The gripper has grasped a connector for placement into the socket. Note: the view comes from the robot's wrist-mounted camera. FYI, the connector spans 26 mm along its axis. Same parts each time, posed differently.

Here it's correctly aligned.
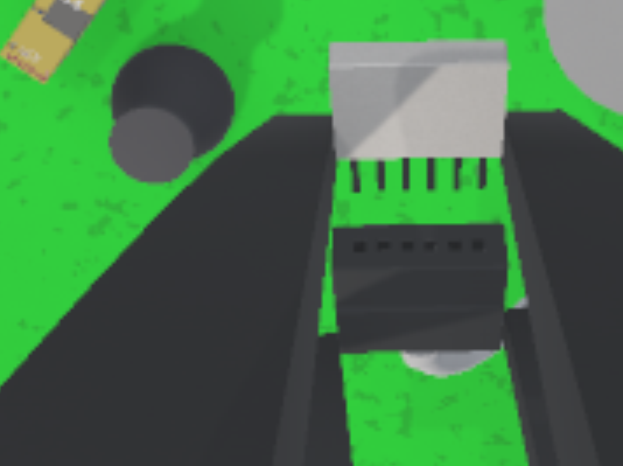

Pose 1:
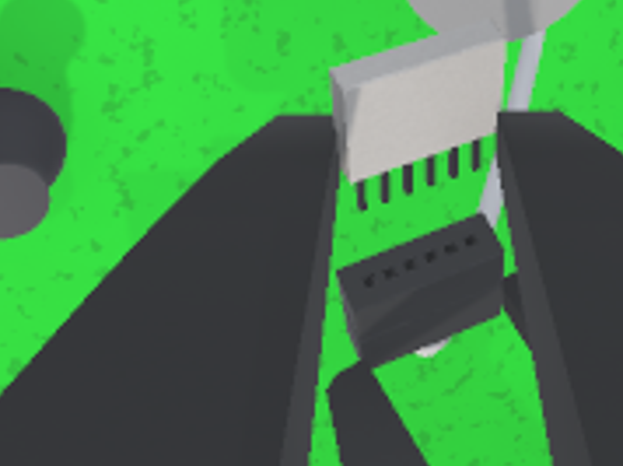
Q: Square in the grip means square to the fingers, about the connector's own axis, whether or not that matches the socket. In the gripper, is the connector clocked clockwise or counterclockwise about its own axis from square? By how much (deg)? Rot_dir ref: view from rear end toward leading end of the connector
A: Counterclockwise, 24 deg
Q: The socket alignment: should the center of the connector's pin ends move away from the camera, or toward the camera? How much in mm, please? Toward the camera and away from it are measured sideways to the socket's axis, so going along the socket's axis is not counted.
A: Away, 2 mm
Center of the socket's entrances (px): (420, 260)

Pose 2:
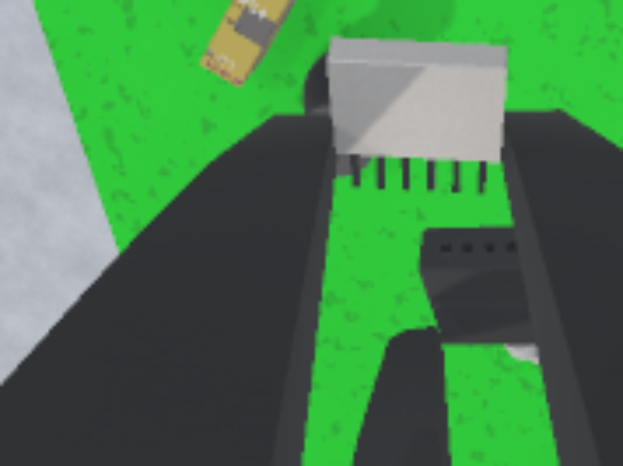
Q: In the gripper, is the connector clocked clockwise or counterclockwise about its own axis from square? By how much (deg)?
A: Clockwise, 6 deg
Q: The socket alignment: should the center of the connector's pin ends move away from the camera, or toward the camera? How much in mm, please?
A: Away, 5 mm
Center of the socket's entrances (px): (499, 246)

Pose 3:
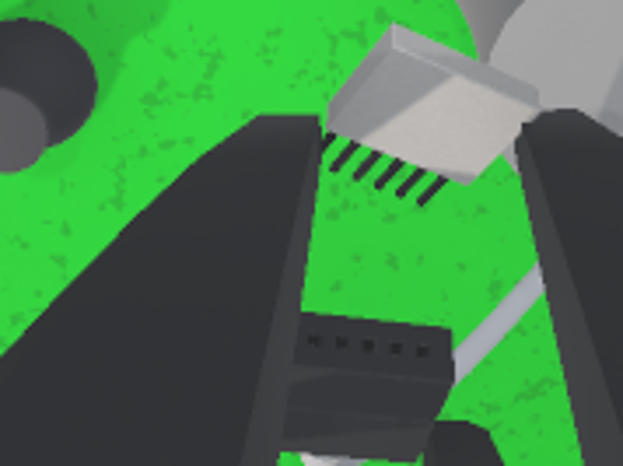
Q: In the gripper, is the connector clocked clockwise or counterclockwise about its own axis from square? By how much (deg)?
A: 0 deg
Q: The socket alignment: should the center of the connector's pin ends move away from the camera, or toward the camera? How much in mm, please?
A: Toward, 22 mm
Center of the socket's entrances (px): (356, 343)

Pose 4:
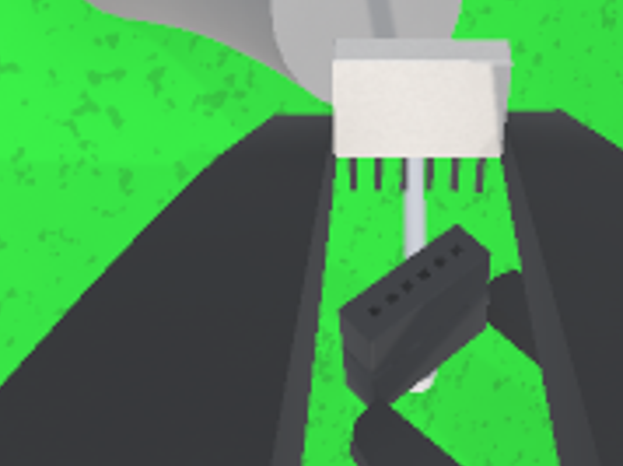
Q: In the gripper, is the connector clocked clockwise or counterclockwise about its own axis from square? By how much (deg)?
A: 0 deg
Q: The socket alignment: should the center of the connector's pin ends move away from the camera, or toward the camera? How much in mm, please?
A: Away, 4 mm
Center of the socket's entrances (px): (416, 279)

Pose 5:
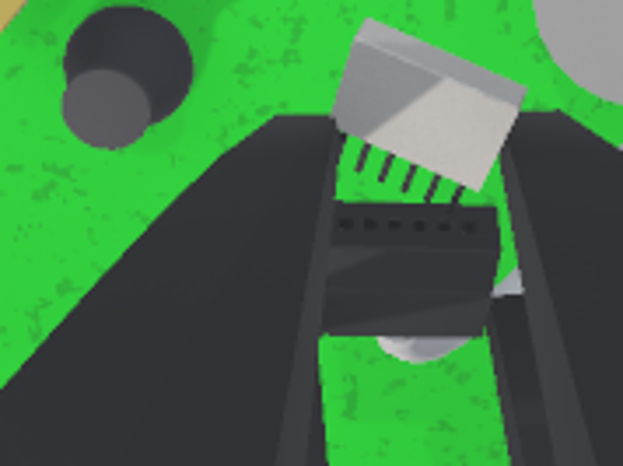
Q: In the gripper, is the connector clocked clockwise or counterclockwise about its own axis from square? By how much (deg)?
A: Clockwise, 20 deg
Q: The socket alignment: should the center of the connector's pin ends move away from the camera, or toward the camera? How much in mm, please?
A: Toward, 4 mm
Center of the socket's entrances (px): (407, 224)

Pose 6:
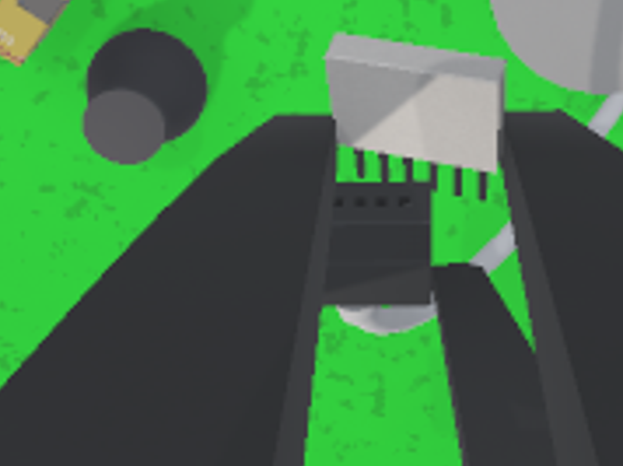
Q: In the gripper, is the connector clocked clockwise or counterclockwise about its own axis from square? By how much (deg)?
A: Clockwise, 16 deg
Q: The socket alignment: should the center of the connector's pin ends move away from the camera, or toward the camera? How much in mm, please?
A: Away, 10 mm
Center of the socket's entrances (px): (348, 201)

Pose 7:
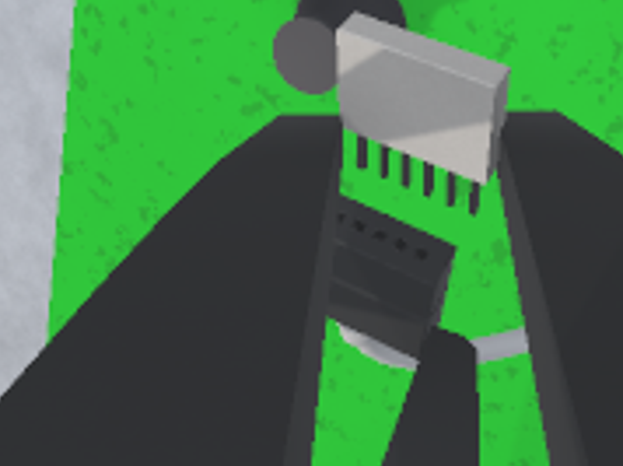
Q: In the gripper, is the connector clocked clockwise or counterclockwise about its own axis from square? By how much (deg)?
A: Clockwise, 29 deg
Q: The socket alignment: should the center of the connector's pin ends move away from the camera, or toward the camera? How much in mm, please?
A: Away, 4 mm
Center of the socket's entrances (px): (369, 230)
